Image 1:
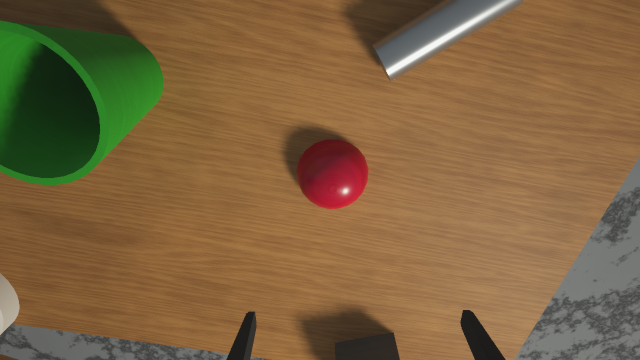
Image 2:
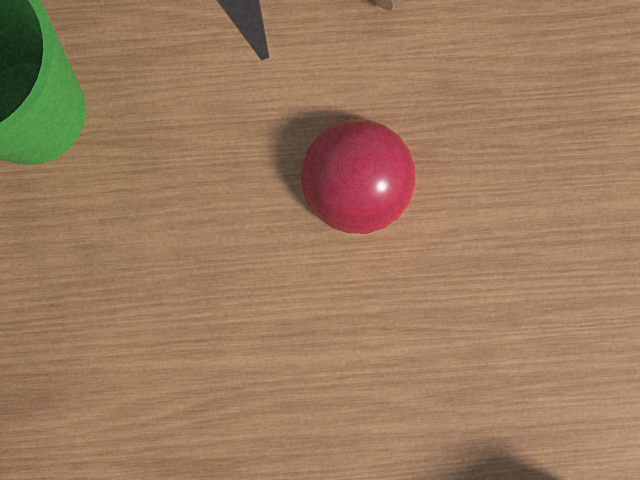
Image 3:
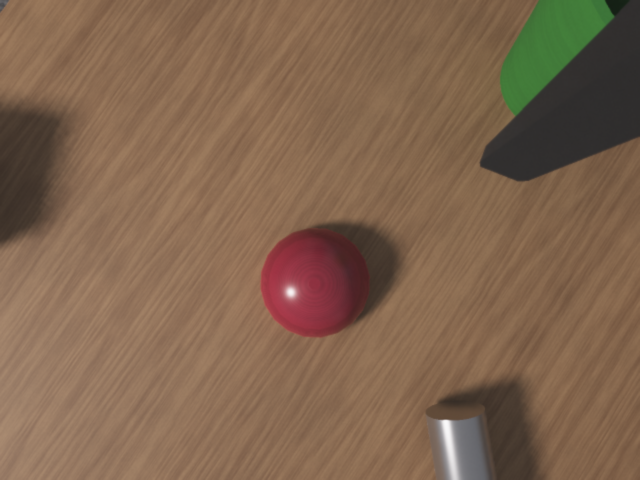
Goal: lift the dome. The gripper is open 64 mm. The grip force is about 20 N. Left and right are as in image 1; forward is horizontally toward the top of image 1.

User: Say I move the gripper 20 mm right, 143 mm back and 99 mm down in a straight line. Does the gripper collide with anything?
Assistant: No
